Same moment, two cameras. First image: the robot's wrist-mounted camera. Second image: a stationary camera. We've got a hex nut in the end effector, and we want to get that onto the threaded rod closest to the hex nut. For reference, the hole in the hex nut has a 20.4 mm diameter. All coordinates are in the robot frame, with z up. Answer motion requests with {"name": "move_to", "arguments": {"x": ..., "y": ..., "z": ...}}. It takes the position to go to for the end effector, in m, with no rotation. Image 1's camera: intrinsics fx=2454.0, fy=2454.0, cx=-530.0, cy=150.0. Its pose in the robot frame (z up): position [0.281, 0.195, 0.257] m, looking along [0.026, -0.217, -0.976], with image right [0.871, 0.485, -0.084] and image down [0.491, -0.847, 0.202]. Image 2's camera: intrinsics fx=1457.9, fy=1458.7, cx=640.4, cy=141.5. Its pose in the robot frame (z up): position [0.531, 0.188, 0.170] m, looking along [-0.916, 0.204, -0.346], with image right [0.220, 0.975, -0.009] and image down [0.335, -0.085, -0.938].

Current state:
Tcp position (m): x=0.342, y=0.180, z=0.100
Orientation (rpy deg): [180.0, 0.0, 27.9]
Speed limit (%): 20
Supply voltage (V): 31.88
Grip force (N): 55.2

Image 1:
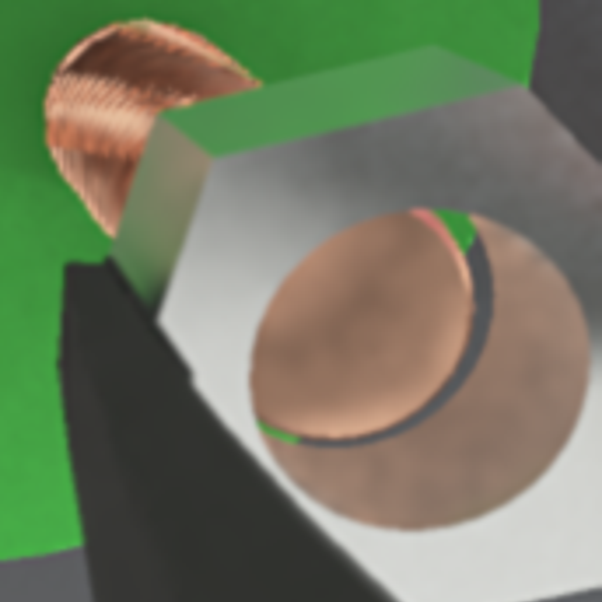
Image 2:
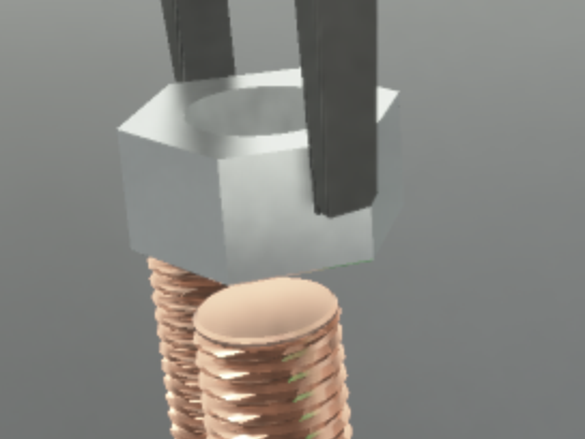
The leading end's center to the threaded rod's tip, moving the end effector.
{"name": "move_to", "arguments": {"x": 0.346, "y": 0.178, "z": 0.090}}
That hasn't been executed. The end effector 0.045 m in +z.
{"name": "move_to", "arguments": {"x": 0.342, "y": 0.180, "z": 0.145}}
